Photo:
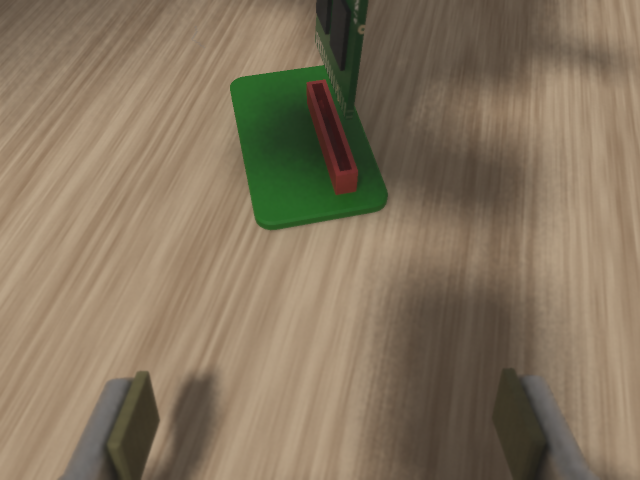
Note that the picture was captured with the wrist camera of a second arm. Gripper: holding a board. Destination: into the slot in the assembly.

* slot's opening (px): [330, 124]
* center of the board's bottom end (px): [332, 78]
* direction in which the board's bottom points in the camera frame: [-0.06, 0.61, 0.79]

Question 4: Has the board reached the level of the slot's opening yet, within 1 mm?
no
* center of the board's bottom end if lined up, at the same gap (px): [331, 84]
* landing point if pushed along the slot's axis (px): [331, 117]

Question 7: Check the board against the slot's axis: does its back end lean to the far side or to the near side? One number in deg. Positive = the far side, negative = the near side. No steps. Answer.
3

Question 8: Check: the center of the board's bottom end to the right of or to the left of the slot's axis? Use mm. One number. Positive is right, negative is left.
0.2

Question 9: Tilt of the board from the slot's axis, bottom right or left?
left

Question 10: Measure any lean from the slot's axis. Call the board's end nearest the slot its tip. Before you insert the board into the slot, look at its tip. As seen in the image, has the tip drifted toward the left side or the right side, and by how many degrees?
The left side, 3 degrees

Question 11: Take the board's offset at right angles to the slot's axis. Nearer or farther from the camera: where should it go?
nearer

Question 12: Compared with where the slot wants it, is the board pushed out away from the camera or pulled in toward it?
Pushed out

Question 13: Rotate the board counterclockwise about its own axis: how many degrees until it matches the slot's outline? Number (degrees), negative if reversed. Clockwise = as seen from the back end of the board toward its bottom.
0
